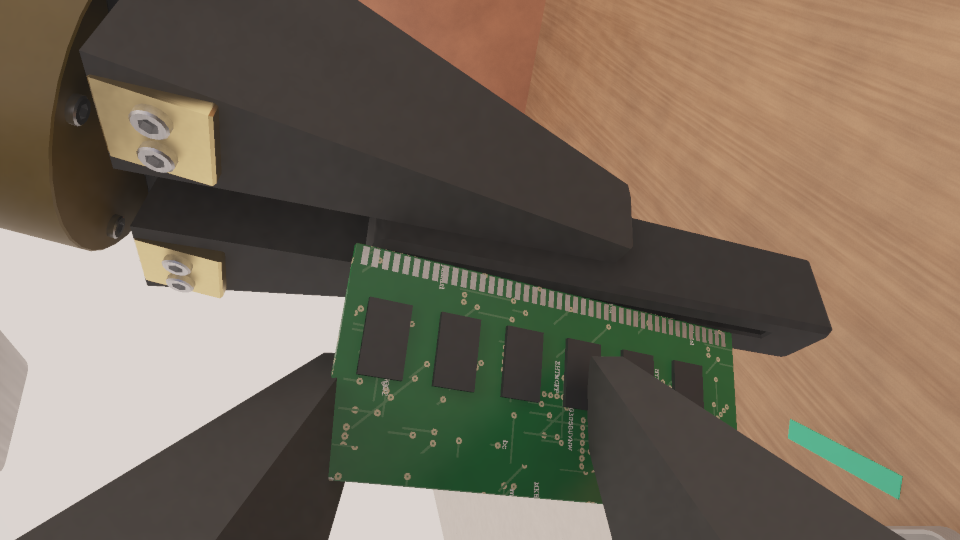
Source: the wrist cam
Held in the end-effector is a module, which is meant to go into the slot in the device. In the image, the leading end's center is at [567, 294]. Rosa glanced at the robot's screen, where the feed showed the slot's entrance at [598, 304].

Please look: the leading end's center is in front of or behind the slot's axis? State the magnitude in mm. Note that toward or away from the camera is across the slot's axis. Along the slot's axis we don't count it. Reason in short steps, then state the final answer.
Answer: Leading end at [567, 294], slot at [598, 304]
Gap along the axis ≈ 0.4 mm
Pushed straight in, it lands at [567, 292]
Its miss has a component of 14.0 px toward the viewer
Scale that way ≈ 2.12 px/mm
Offset = 14.0 / 2.12 = 6.6 mm
Answer: in front, 6.6 mm
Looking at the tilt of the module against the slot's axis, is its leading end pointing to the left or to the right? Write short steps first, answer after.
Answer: Leading end at [567, 294]
30 mm back along its center line: [561, 438]
If it were straight, that would be at [579, 434]
The difference has a component of 19.1 px to the left
At about 5.22 px/mm, that's 19.1 / 5.22 = 3.7 mm
Its back end leans asin(3.7 / 30) = 7° that way, so its leading end points to the right
Answer: right
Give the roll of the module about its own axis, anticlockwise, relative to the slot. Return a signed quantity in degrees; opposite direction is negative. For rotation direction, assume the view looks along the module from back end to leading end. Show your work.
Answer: Across its leading end, its midline runs from [368, 246] to [721, 331]
Matched to the slot, that would run from [364, 252] to [733, 328]
So it's rolled about 5° clockwise
Answer: -5
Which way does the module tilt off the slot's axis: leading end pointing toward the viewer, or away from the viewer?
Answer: toward
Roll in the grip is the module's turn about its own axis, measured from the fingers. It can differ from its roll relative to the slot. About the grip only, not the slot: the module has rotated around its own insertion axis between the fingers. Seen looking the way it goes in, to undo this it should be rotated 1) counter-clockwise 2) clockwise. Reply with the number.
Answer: 1
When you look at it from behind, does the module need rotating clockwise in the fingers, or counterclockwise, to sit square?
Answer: counterclockwise
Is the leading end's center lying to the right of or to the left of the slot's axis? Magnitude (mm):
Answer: left, 6.5 mm
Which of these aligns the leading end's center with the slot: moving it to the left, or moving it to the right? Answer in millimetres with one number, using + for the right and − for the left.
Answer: 6.5
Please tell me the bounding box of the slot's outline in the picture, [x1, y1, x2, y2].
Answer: [399, 264, 763, 336]
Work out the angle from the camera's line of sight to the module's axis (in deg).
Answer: 72°
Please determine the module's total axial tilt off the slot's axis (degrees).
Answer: 12°
